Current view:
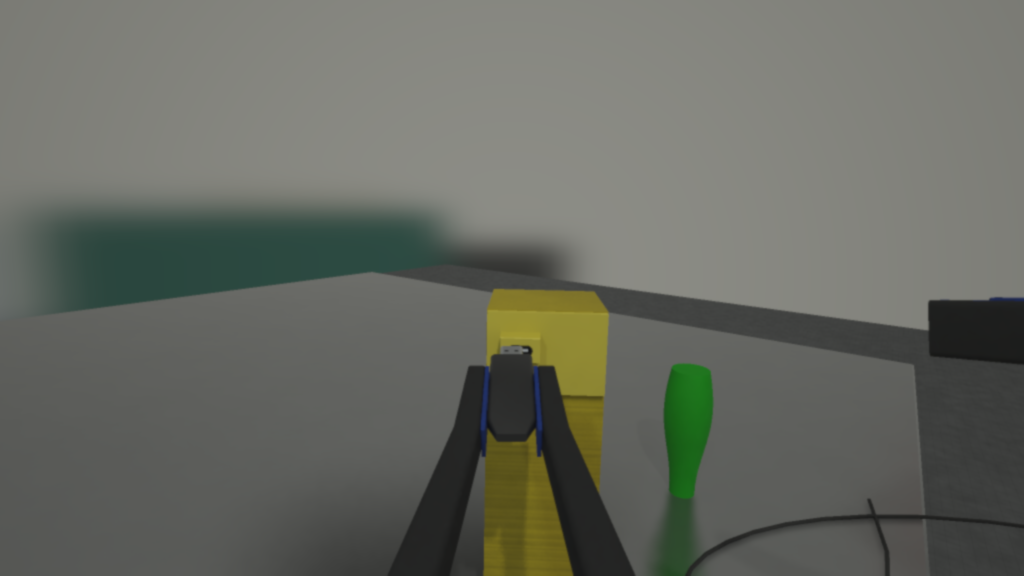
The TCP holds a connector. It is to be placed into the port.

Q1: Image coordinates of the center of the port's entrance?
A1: [520, 350]
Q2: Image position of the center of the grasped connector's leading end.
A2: [511, 348]
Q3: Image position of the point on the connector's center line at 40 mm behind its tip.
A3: [511, 423]
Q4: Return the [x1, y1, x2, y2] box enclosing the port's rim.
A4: [509, 346, 530, 354]
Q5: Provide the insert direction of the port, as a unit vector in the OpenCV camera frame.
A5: [0.03, -0.16, 0.99]
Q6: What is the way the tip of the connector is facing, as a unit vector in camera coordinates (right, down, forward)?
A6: [0.00, -0.44, 0.90]
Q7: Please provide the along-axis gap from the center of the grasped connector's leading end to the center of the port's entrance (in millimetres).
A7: 21.0 mm
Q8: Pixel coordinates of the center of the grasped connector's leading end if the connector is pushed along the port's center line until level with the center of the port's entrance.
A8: [513, 333]
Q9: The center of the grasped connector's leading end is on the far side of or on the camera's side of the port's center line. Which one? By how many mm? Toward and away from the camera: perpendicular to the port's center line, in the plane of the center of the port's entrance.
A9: camera's side, 7.4 mm
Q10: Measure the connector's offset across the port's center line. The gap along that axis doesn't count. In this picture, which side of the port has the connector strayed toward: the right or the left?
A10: It has strayed toward the left.
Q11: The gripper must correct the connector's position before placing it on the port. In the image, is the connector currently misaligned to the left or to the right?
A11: To the left
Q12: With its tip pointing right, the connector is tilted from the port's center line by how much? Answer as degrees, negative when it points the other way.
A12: -3
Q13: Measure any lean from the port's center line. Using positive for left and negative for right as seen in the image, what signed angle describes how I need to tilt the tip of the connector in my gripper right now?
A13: -3°
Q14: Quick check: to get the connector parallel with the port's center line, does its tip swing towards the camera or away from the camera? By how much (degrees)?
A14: away, 17 deg
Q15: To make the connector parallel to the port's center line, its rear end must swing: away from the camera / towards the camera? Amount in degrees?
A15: towards, 17 deg
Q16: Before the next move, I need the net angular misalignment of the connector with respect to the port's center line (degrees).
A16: 17 deg
